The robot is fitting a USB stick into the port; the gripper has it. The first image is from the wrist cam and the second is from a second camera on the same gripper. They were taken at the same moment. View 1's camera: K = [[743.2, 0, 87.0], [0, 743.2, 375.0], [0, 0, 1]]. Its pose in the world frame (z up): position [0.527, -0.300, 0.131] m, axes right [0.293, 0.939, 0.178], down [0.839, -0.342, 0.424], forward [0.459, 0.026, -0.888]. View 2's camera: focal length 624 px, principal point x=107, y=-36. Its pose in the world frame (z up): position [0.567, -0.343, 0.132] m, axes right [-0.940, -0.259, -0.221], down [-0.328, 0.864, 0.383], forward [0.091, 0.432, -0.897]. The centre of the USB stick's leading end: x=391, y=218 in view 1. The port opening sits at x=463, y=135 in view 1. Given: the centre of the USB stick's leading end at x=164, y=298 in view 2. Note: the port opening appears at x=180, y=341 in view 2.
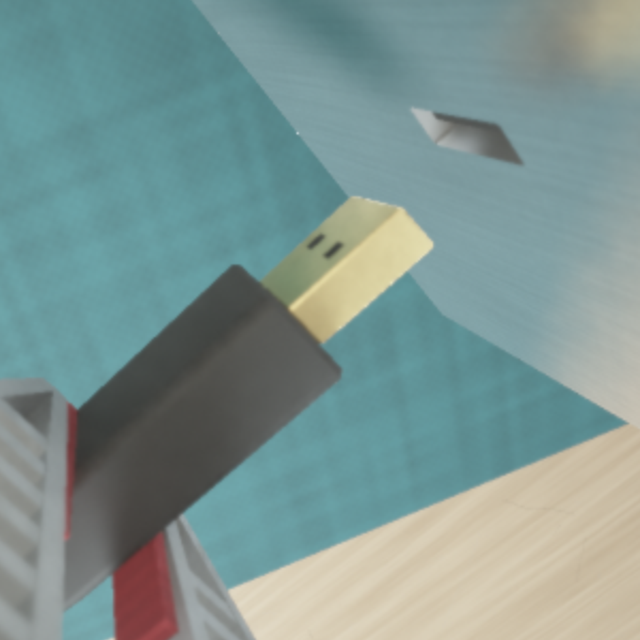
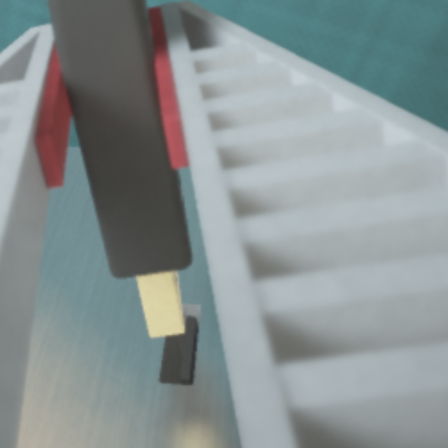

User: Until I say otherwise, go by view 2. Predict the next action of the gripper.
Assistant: Tilt the USB stick's tail end 2° closer to the camera, pivoting on its tip. Turn it 13° clockwise, as seen from its tail end. Shift the USB stick 0.09 cm right. Then guide it straight in.
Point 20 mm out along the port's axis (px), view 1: x=289, y=300
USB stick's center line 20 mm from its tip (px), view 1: x=221, y=370
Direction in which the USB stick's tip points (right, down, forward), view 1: [0.71, -0.67, -0.23]
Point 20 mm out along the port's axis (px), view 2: x=155, y=232
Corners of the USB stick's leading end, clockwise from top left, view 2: x=145, y=266, x=176, y=261, x=185, y=334, x=150, y=339
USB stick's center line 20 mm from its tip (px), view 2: x=138, y=175
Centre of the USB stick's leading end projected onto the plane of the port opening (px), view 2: x=175, y=344
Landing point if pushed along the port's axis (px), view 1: x=471, y=142
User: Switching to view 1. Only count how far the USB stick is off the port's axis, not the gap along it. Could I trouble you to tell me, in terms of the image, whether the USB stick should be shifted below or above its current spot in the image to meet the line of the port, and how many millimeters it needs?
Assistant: Above, 0.9 mm
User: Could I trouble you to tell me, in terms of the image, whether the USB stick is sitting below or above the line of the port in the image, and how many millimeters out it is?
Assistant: Below, 0.9 mm
